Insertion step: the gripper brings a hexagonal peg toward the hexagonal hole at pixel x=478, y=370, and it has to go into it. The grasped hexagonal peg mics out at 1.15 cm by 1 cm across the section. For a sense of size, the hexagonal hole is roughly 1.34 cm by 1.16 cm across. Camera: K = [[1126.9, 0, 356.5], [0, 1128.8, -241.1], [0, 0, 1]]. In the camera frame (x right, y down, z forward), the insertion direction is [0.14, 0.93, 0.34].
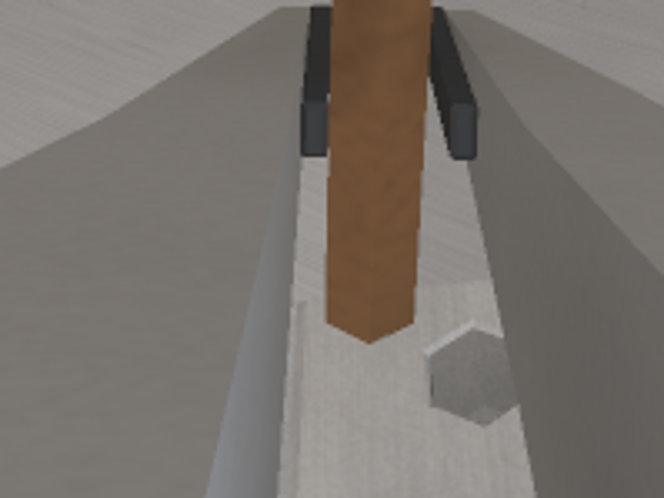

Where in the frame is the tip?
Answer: (368,302)
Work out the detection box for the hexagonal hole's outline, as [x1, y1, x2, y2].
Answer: [428, 326, 530, 418]
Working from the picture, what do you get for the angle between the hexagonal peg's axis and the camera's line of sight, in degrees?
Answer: 44
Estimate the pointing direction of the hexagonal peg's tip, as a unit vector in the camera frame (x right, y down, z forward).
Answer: [-0.03, 0.94, 0.34]
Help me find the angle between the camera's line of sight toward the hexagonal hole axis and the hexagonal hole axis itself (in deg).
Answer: 41
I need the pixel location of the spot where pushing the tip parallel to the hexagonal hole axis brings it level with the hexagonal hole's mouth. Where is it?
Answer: (383,384)
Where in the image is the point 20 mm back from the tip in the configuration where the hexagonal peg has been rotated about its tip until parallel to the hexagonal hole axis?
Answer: (343,160)
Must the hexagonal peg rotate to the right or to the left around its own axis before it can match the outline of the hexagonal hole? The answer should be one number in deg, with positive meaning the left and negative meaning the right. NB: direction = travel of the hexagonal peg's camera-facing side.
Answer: 0
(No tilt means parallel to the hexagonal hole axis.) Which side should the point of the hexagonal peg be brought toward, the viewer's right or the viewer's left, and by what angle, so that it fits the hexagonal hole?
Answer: The viewer's right, 10°
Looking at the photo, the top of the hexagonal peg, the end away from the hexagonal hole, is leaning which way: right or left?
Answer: right
